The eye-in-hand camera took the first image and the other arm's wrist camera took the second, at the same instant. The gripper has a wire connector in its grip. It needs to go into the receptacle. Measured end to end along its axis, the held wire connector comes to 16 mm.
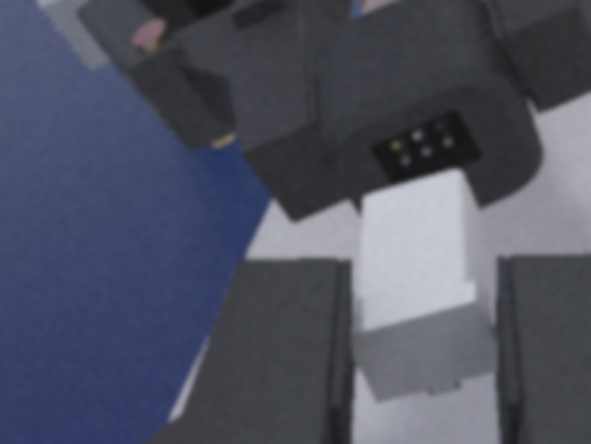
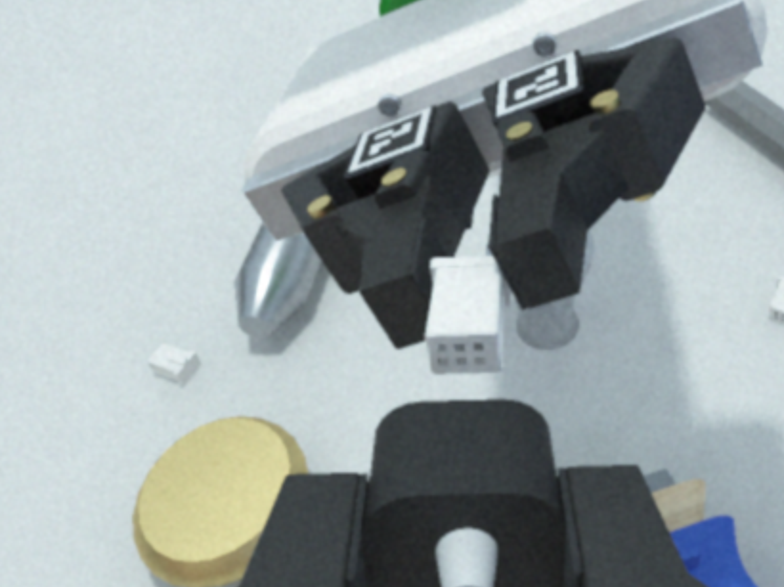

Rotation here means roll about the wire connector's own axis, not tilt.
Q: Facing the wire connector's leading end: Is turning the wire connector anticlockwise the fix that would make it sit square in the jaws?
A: yes

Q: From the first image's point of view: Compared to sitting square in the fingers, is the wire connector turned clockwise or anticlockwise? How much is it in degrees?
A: 19° anticlockwise

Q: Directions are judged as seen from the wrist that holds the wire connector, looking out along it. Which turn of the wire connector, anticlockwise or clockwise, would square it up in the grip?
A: clockwise
